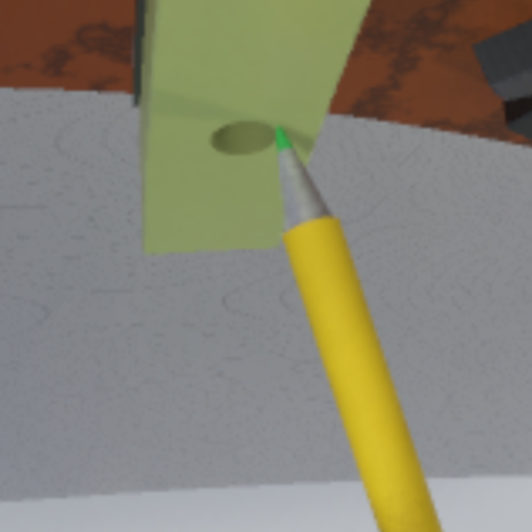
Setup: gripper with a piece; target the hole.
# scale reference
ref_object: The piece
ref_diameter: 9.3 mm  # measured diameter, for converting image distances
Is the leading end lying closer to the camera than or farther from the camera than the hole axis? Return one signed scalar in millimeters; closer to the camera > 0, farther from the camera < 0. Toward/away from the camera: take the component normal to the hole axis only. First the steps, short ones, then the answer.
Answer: Leading end at [278, 126], hole at [243, 138]
Gap along the axis ≈ 0.3 mm
Pushed straight in, it lands at [278, 125]
Its miss has a component of 9.8 px closer to the camera
Scale that way ≈ 3.15 px/mm
Offset = 9.8 / 3.15 = 3.1 mm
So: 3.1
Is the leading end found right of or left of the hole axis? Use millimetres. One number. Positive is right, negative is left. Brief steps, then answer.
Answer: Leading end at [278, 126], hole at [243, 138]
Gap along the axis ≈ 0.3 mm
Pushed straight in, it lands at [278, 125]
Its miss has a component of 35.2 px right
Scale that way ≈ 6.3 px/mm
Offset = 35.2 / 6.3 = 5.6 mm
So: 5.6
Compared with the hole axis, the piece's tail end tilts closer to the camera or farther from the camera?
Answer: farther
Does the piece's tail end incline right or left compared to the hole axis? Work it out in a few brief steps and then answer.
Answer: Leading end at [278, 126]
50 mm back along its center line: [373, 420]
If it were straight, that would be at [303, 427]
The difference has a component of 73.1 px right
At about 6.76 px/mm, that's 73.1 / 6.76 = 10.8 mm
Its tail end leans asin(10.8 / 50) = 12° that way, so its leading end points left
So: right
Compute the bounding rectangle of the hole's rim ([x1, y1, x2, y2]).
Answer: [210, 121, 277, 155]
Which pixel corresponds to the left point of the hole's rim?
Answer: [210, 142]
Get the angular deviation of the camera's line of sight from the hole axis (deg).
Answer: 59 degrees
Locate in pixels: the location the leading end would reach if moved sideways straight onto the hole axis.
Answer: [243, 139]
